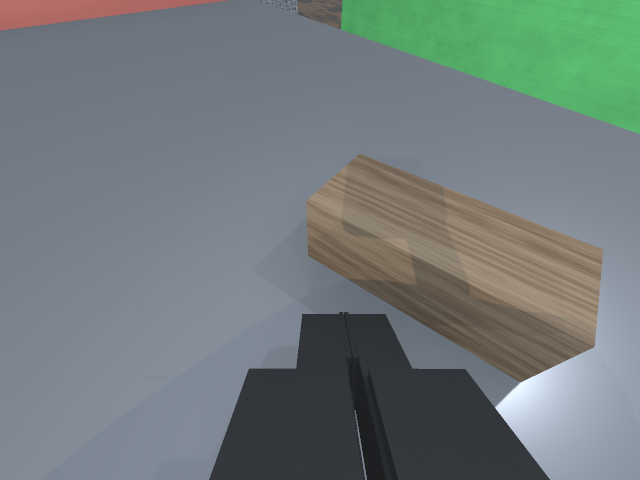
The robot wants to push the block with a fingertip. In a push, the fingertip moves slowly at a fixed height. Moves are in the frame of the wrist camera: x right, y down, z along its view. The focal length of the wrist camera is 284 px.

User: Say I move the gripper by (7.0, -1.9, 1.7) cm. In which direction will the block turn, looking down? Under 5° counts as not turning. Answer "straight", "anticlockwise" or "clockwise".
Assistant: anticlockwise

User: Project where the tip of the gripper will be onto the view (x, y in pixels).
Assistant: (498, 278)

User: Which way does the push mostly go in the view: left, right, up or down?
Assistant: right

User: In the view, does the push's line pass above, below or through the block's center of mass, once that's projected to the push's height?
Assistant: Below it
